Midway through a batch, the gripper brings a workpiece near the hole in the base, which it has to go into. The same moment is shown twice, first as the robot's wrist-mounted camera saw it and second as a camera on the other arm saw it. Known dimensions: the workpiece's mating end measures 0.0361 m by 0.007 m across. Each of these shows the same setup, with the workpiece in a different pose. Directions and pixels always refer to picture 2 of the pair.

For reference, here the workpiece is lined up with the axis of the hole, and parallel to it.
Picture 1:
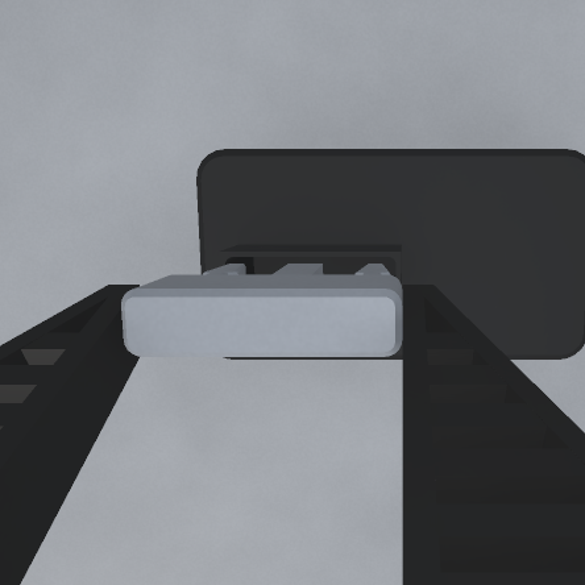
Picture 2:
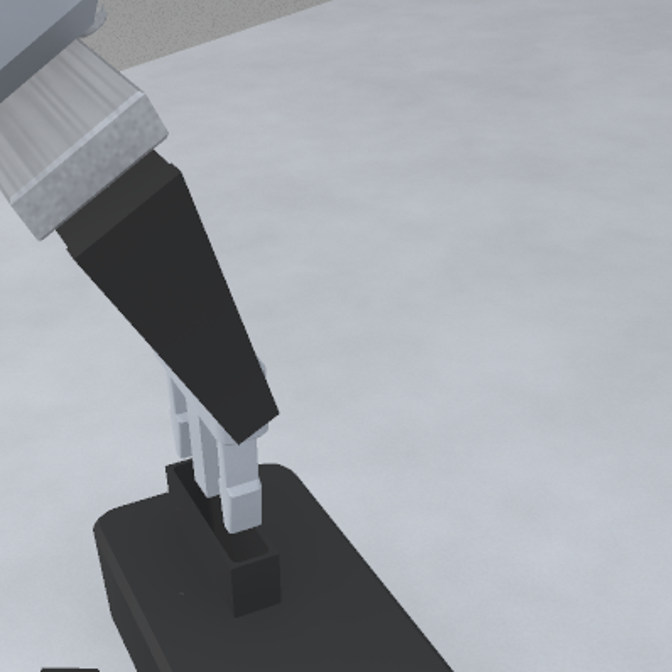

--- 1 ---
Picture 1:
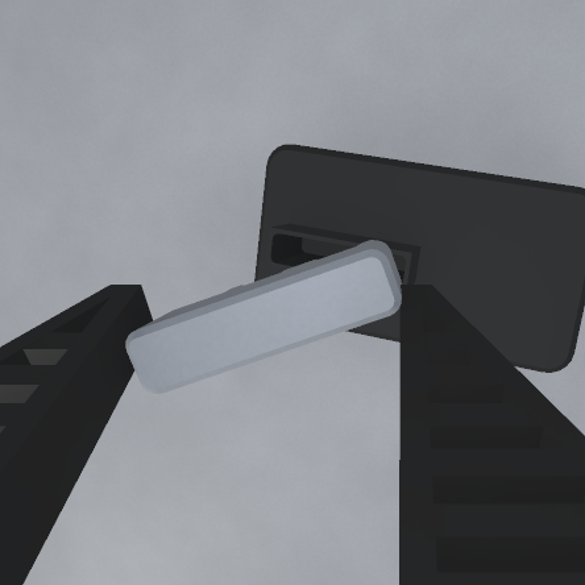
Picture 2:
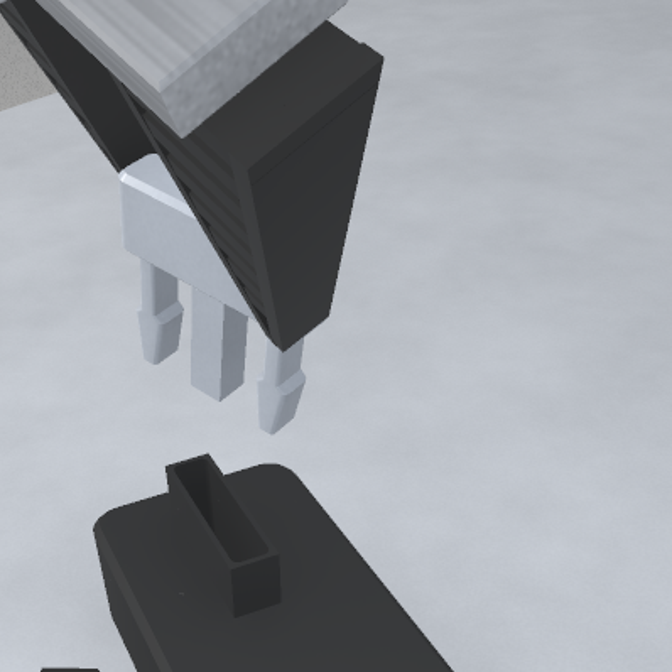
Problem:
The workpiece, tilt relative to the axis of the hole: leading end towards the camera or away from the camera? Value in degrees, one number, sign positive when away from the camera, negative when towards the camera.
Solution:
+10
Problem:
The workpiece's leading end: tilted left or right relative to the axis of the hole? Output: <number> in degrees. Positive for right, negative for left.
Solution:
-6
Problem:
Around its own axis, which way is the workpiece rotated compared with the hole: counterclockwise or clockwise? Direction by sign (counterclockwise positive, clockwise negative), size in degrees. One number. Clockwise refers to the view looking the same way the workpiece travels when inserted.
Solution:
+28
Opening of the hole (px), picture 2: (218, 507)

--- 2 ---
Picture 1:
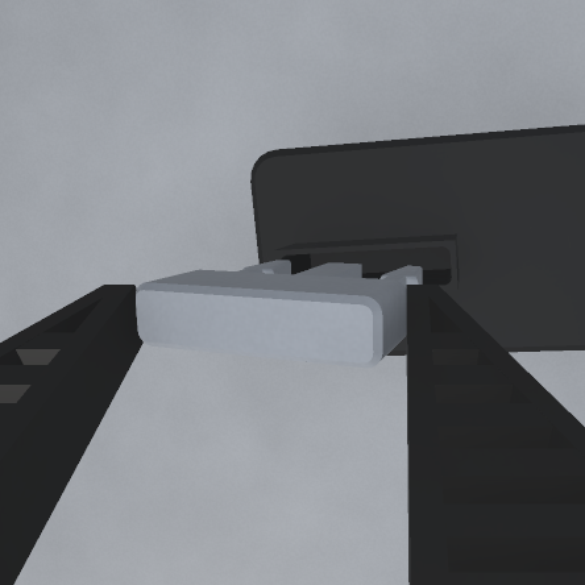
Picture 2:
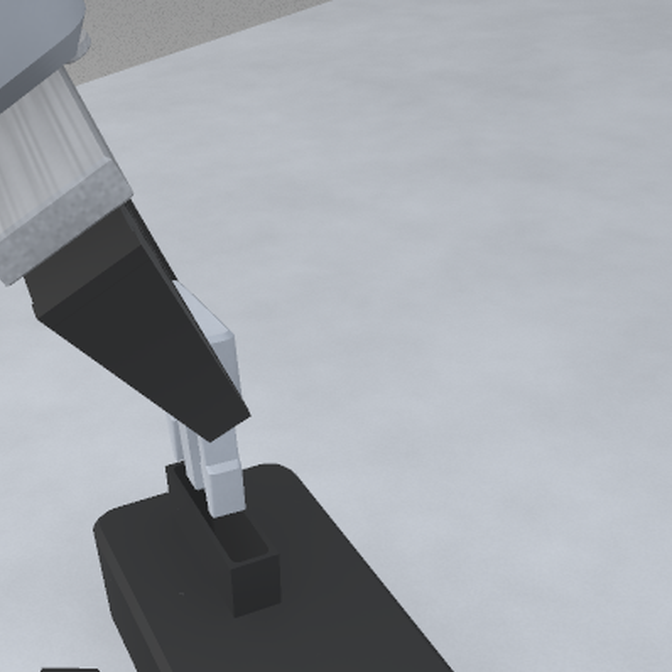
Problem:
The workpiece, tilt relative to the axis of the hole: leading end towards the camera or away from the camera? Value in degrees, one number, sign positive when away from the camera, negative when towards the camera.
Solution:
-9
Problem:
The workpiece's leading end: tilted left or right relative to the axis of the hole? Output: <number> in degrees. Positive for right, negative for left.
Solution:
+3
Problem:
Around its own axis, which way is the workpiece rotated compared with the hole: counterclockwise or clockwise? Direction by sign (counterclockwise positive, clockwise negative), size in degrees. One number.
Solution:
-4
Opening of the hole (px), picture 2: (218, 507)

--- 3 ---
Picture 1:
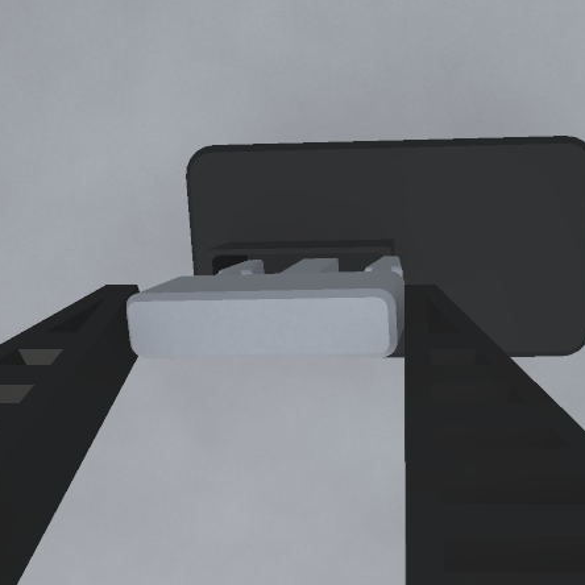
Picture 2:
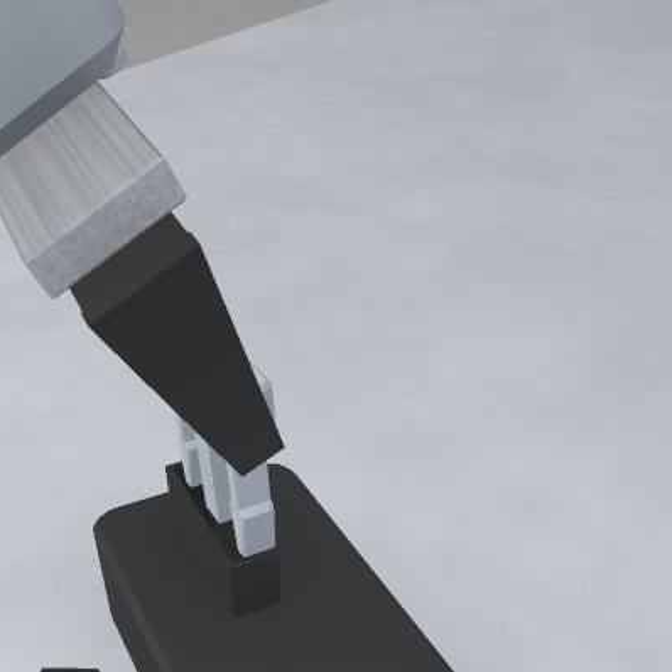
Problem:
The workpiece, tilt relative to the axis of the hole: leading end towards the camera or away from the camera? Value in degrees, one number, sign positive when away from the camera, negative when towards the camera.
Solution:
-3
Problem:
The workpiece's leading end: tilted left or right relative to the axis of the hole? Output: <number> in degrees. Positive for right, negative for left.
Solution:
+2
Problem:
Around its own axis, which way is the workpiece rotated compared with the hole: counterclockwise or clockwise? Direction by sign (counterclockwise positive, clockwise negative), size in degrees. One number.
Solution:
+1
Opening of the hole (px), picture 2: (218, 507)
